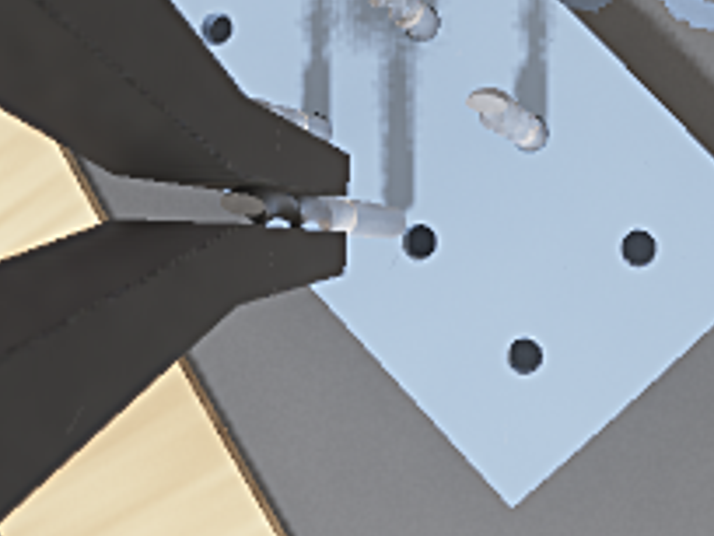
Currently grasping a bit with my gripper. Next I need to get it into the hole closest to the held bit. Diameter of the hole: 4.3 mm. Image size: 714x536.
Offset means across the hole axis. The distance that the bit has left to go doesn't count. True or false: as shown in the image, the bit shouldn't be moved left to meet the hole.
True
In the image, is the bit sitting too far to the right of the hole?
No
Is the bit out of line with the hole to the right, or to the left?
left
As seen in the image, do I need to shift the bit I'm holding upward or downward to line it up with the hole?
downward
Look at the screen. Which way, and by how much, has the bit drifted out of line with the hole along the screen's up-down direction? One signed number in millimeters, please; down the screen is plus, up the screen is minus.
-2.3 mm
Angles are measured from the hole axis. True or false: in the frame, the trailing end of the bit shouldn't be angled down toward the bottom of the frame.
False
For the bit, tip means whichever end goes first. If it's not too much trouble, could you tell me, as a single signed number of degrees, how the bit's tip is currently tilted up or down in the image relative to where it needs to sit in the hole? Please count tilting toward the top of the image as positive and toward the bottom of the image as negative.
-2°
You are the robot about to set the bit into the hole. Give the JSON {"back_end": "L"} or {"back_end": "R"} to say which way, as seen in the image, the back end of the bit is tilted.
{"back_end": "L"}
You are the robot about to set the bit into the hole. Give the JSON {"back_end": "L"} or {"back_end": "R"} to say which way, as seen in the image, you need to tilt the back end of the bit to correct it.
{"back_end": "R"}
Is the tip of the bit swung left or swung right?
It's swung right.
